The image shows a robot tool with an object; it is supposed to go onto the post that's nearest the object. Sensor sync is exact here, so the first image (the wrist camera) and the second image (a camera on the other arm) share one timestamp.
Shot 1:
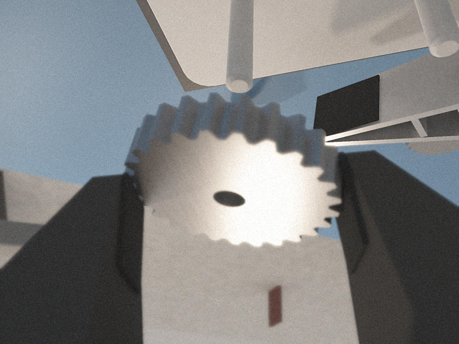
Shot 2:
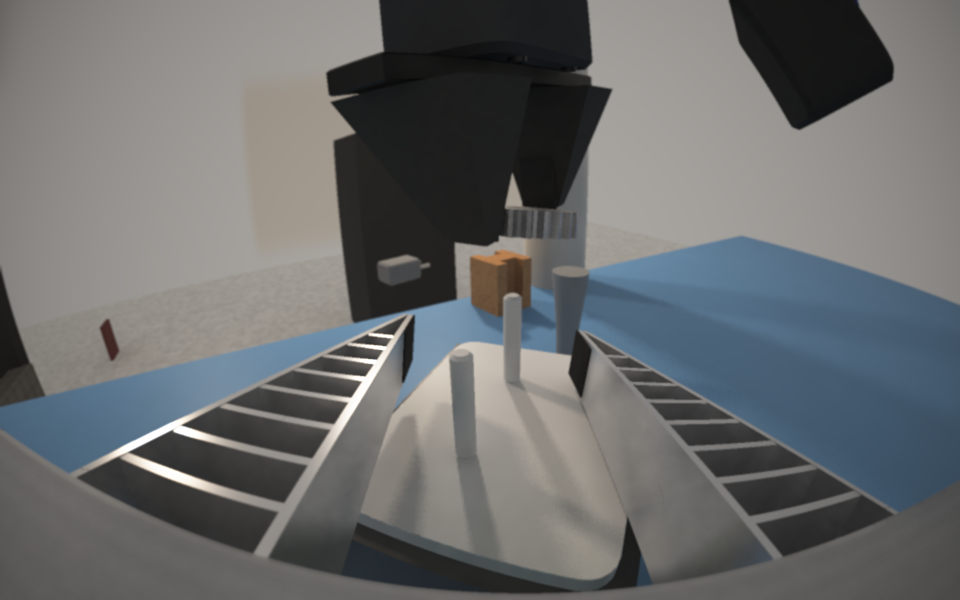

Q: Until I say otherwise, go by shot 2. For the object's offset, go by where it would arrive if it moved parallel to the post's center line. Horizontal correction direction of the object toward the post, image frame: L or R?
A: L

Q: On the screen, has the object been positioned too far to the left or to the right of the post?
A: It has been positioned too far to the right.

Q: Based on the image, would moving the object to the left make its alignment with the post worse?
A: No

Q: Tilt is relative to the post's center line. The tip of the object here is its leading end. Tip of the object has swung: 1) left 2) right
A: 1

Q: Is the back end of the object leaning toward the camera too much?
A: No

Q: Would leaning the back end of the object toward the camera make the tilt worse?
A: No

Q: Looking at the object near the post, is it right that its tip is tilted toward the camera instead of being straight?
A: Yes
